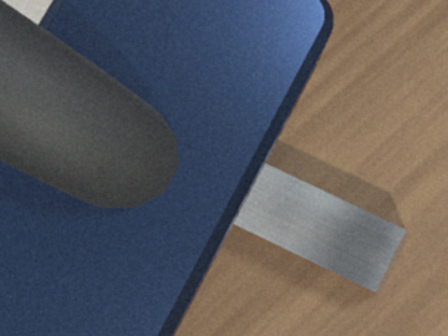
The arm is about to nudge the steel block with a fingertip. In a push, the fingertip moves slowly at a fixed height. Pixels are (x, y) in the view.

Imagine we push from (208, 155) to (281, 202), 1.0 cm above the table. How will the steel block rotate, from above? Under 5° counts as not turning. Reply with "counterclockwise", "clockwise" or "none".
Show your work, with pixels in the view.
In the view, it goes mostly right.
The center of mass is at (321, 228).
The push's line passes through the center of mass.
Pushing right, through the center of mass, slides it with almost no turn.
Answer: none
